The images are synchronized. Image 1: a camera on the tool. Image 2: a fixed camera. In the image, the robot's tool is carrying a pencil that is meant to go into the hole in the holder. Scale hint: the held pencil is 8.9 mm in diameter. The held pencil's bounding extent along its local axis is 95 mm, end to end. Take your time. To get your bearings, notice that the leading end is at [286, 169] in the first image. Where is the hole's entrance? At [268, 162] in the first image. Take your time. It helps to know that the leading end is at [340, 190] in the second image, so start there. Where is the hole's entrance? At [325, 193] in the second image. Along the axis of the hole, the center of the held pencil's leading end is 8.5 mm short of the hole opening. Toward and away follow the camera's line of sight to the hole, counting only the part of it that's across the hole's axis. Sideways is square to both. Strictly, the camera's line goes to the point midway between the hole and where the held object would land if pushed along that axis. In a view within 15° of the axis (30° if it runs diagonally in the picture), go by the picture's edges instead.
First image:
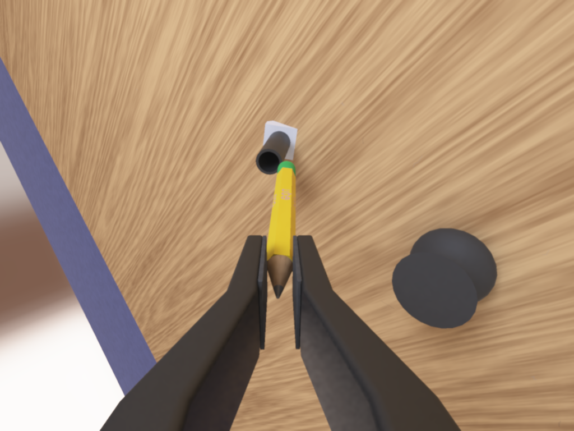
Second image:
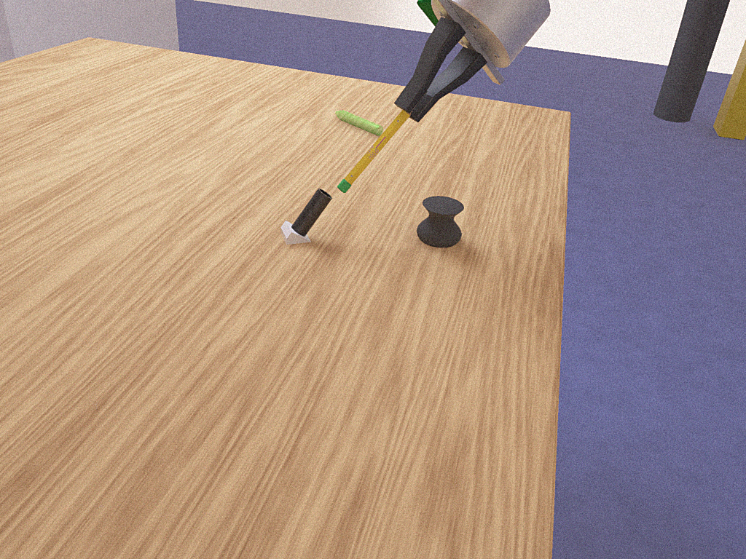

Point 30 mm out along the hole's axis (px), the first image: [257, 183]
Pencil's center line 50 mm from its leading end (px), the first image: [283, 214]
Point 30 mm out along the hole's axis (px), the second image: [346, 163]
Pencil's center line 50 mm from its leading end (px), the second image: [380, 143]
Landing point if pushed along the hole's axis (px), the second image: [334, 198]
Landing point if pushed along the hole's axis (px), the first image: [288, 163]
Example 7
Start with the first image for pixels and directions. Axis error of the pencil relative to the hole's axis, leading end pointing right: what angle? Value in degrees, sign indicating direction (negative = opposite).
-5
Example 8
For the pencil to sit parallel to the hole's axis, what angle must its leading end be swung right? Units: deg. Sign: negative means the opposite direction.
+5
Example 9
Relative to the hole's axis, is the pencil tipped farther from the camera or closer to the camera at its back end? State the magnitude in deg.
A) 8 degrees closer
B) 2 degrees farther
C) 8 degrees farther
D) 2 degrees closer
D
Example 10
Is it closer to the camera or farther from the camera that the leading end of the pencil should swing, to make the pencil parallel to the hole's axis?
Closer
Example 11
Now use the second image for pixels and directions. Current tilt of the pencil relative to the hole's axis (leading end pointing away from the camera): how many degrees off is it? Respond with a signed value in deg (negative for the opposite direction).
-3
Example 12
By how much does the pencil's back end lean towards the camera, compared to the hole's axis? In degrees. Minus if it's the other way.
-3
